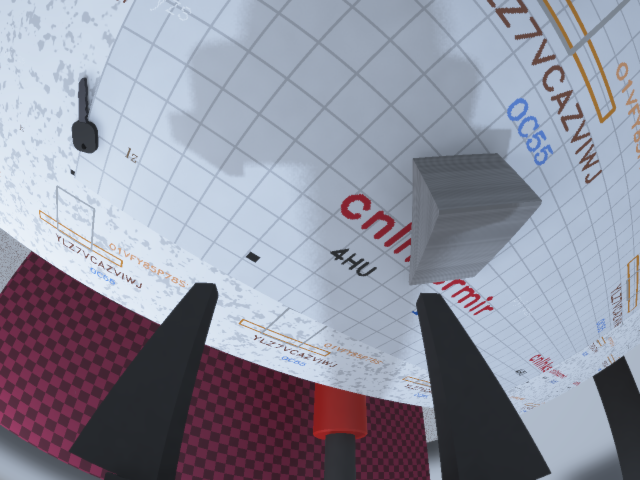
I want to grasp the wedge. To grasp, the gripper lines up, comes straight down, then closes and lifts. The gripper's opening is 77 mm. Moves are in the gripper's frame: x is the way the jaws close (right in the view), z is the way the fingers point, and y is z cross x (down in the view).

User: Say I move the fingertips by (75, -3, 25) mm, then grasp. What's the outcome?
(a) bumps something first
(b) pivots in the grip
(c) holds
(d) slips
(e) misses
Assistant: e
